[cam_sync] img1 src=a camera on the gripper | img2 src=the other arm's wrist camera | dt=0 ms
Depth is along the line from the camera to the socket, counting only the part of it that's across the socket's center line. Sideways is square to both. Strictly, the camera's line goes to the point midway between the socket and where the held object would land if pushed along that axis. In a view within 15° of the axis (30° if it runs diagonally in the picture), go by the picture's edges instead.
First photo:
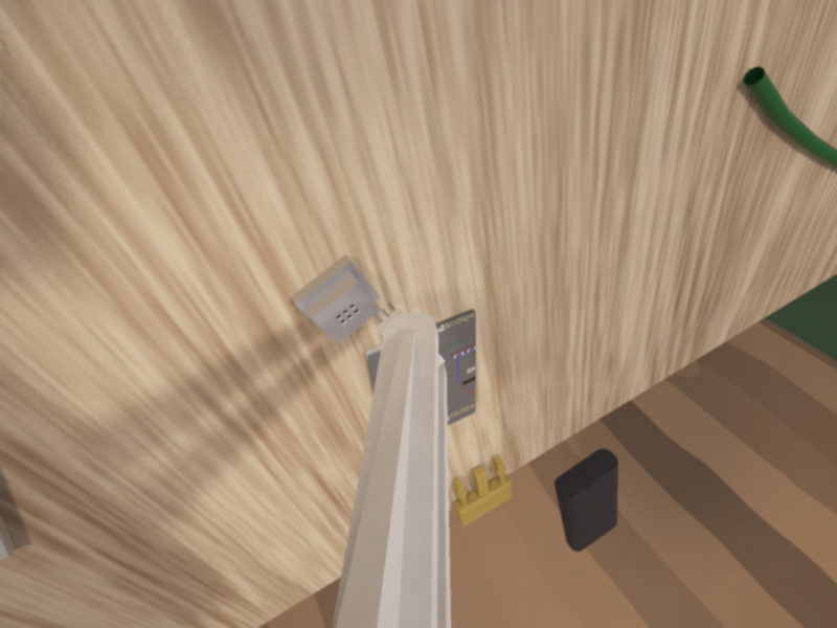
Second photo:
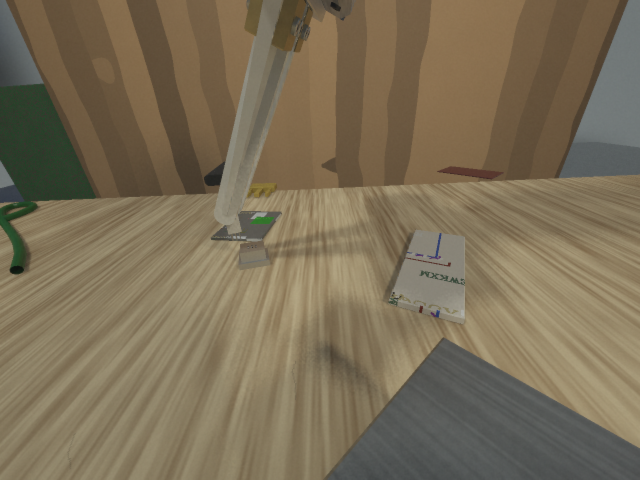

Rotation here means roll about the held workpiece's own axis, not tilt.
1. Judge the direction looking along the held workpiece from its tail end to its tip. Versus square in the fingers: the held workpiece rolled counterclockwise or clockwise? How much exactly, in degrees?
24° counterclockwise
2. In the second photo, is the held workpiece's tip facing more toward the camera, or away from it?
away
